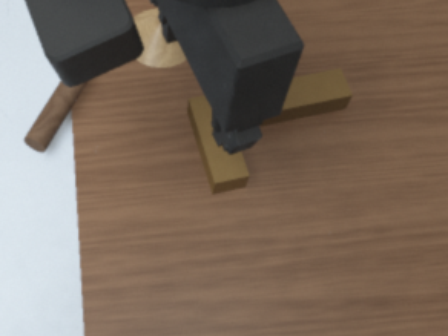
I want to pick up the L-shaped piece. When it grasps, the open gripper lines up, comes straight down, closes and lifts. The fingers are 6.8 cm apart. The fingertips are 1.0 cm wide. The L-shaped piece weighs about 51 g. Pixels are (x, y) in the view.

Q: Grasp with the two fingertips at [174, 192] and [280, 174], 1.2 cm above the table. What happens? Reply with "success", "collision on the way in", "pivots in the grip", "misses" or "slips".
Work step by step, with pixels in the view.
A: Way in: clear.
The fingers overlap it by 0.5 cm from their tips.
Width at the pads: 2.1 cm
Once gripped, the pads press on it head-on.
Weight: about 51 g
Center of mass: [255, 118], 5.2 cm horizontally from the middle of where it's gripped
The pads can hold that.
Answer: success
